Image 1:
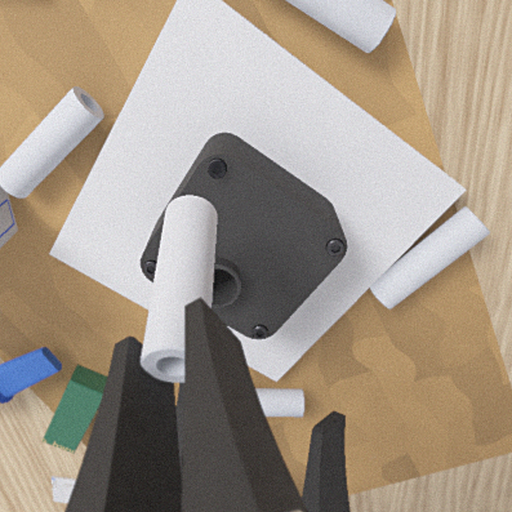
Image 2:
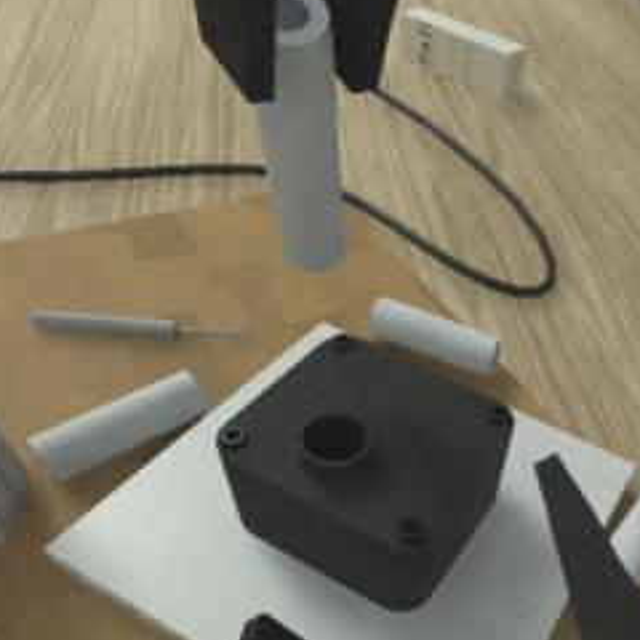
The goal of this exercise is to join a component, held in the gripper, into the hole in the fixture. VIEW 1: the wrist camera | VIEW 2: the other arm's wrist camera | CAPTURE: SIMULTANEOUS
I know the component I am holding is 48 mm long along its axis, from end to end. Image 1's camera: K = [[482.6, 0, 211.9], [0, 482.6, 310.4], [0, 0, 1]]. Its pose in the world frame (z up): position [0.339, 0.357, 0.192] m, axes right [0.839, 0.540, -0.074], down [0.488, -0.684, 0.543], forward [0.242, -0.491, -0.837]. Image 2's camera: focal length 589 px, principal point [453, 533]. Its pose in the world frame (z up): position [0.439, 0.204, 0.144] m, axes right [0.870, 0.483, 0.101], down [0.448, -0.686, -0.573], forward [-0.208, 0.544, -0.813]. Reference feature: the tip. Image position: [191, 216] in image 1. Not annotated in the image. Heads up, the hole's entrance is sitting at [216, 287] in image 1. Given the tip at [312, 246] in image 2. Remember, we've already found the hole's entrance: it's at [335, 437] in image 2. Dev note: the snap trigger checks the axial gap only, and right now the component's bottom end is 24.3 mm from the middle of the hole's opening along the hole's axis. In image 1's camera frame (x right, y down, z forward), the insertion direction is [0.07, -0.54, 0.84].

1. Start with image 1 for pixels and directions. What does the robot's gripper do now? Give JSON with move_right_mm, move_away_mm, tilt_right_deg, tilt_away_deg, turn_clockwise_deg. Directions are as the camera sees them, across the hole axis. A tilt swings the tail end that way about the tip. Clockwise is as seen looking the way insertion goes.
{"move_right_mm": 11.6, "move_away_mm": 34.7, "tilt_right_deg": -4, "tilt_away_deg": -18, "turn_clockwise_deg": 0}
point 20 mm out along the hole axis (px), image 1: [212, 318]
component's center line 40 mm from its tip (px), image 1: [177, 336]
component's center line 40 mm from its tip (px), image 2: [290, 66]
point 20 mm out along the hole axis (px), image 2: [329, 366]
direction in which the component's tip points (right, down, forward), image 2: [-0.14, 0.28, 0.95]
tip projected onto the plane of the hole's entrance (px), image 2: [321, 336]
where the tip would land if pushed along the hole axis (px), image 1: [199, 187]

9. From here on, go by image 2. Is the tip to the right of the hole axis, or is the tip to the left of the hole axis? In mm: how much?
left, 1.1 mm

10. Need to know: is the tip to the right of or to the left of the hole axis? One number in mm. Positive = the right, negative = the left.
-1.1
